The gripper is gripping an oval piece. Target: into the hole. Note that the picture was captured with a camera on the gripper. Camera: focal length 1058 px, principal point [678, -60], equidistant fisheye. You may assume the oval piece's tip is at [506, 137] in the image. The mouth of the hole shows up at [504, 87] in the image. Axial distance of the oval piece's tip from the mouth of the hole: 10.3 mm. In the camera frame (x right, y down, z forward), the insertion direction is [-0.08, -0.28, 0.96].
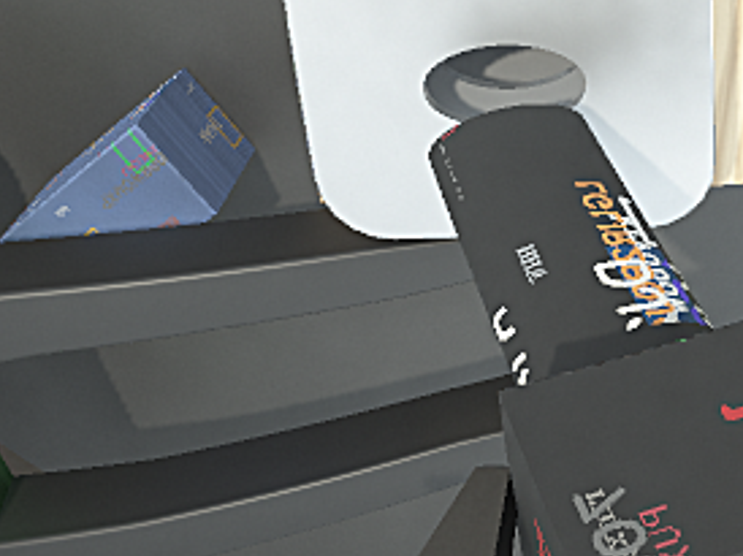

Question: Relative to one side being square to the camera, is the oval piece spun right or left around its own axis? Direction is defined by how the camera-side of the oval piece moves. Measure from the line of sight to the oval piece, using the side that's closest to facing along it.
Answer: right
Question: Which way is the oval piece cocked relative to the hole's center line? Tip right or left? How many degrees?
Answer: 21° left
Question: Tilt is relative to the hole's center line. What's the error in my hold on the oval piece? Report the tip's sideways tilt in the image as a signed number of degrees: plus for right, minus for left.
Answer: -21°
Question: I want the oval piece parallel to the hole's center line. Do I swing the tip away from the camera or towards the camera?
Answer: away
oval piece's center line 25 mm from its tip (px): [561, 249]
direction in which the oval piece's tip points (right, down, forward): [-0.40, -0.42, 0.81]
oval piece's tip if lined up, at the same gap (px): [498, 116]
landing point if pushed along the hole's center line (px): [511, 106]
